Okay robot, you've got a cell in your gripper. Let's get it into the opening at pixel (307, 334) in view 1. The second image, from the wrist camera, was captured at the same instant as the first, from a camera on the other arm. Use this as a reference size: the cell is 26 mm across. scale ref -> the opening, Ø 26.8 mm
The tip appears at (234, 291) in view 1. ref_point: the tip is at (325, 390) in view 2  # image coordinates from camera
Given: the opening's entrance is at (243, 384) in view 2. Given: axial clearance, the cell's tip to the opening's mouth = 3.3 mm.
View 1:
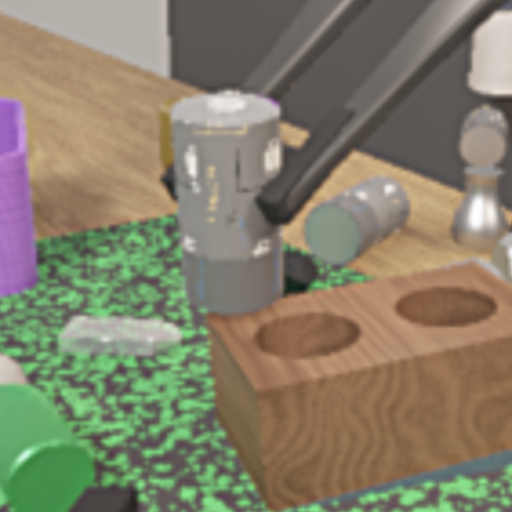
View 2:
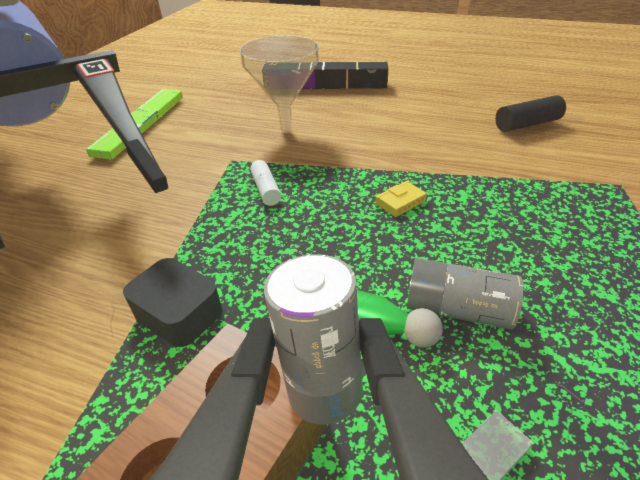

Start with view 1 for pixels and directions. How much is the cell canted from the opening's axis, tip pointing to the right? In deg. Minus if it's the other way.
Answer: -3
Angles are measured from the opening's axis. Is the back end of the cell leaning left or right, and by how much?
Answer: Right, 3°
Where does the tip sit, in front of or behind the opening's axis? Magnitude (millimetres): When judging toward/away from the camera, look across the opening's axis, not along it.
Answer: 24.0 mm behind
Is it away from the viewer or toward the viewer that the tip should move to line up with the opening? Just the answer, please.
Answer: toward
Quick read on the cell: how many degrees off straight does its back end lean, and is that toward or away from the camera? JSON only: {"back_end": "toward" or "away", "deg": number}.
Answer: {"back_end": "toward", "deg": 6}
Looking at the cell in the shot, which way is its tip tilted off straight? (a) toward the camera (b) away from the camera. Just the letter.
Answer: b
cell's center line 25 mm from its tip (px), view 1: (230, 204)
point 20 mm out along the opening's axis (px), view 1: (301, 258)
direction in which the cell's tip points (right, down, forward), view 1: [-0.04, 0.88, 0.48]
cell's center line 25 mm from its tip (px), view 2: (318, 342)
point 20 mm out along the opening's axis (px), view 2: (237, 348)
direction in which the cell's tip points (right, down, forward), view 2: [0.10, 0.81, 0.58]
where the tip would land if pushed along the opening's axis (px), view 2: (325, 395)
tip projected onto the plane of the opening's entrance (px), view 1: (235, 303)
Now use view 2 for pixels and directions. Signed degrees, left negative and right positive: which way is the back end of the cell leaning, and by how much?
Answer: -6°
